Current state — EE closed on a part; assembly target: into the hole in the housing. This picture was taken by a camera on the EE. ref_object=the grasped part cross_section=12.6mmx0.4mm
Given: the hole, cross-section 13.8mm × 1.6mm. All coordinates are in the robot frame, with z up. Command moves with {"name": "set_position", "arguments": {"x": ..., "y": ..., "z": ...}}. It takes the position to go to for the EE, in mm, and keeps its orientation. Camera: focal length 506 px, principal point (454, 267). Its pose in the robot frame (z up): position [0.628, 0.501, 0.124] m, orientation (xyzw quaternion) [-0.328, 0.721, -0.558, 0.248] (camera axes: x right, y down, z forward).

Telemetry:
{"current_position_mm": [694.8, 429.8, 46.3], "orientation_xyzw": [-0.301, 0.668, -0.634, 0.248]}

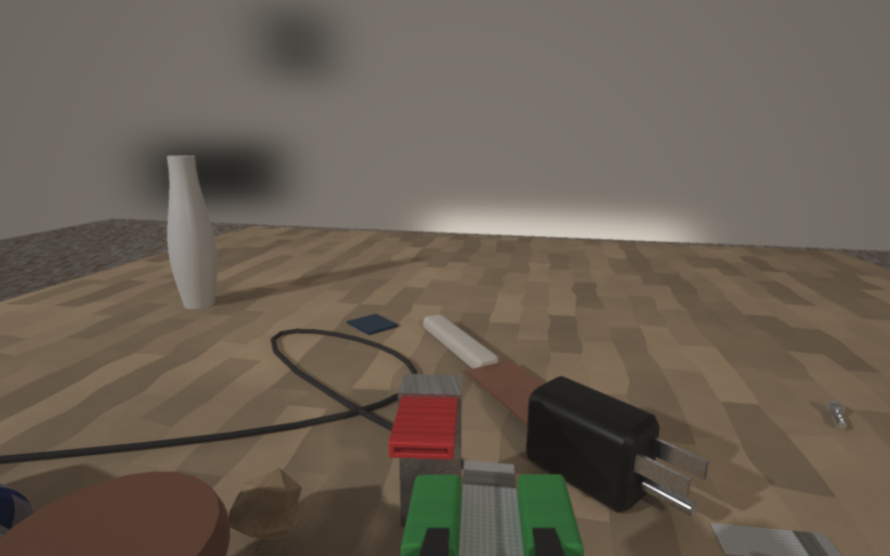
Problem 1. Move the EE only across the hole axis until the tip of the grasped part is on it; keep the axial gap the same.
{"name": "set_position", "arguments": {"x": 707.0, "y": 442.4, "z": 47.9}}
